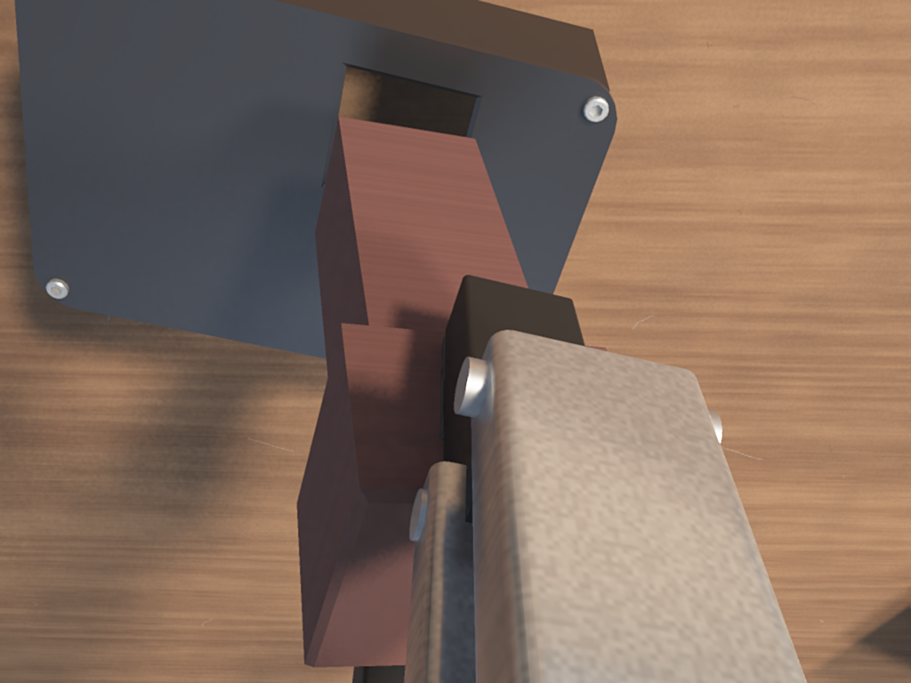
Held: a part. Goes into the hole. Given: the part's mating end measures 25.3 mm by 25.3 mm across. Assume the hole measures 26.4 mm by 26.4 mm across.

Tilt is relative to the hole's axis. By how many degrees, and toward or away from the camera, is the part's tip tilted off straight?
3 degrees, toward the camera.
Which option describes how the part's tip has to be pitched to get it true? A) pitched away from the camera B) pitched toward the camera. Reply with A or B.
A
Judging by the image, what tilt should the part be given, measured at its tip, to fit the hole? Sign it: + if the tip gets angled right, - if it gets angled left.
12°
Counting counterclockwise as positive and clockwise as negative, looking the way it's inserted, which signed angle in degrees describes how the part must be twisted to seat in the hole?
2°
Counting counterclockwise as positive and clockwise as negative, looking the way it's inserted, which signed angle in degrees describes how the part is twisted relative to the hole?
-2°
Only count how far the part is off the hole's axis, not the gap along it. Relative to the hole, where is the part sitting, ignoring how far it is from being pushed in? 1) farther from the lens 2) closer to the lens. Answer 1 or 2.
2
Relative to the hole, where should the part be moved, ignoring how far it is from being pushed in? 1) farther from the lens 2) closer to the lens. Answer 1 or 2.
1
